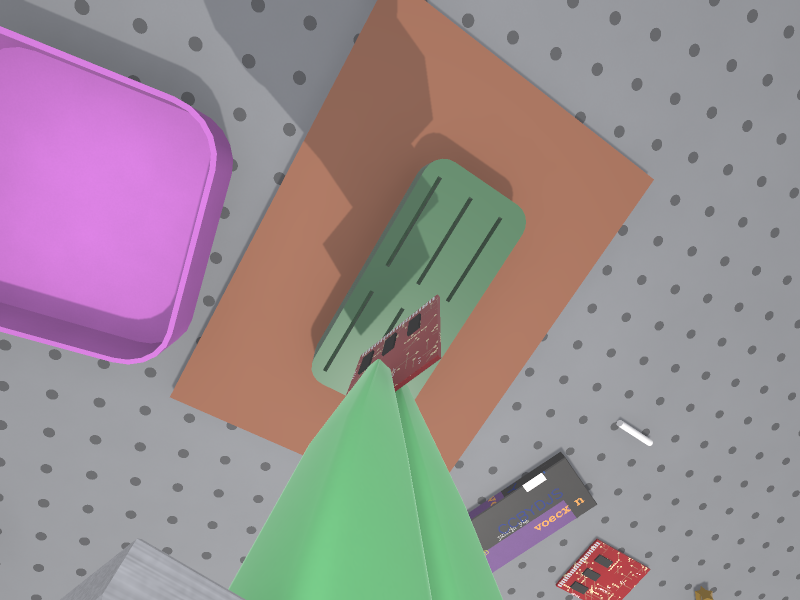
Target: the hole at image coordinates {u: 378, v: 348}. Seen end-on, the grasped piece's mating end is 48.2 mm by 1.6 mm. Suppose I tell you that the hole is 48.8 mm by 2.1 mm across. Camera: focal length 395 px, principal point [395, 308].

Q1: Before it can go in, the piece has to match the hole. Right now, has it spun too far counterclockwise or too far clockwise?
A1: clockwise

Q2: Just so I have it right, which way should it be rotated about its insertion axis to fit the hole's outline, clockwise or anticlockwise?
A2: Anticlockwise

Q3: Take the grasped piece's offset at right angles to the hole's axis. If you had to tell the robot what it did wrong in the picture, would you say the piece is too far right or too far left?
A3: I'd say it's too far right.

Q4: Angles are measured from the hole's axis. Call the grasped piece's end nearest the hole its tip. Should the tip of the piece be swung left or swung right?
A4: It should be swung left.

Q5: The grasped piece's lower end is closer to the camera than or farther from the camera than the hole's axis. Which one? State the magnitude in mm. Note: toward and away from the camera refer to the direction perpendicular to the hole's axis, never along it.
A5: Closer, 13.9 mm

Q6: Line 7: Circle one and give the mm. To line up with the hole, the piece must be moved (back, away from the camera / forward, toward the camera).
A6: Back, away from the camera, 13.9 mm

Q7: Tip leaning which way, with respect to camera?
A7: Toward the camera.

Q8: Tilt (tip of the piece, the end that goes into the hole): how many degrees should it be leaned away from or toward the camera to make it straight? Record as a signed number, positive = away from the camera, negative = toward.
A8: 3.4°

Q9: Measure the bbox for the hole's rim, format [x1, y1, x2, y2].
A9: [353, 307, 404, 387]

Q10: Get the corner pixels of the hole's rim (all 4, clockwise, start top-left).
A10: [401, 307], [404, 309], [356, 387], [353, 385]

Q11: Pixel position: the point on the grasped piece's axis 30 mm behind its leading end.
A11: [392, 357]

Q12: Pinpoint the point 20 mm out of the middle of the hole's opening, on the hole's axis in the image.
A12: [381, 363]

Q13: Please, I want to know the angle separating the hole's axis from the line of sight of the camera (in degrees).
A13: 21.0°

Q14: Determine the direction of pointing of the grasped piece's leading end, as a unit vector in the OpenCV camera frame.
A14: [0.10, -0.36, 0.93]

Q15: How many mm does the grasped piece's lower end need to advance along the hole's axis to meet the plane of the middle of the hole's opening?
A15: 16.9 mm

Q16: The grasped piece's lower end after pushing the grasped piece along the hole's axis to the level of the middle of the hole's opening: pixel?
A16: [394, 316]
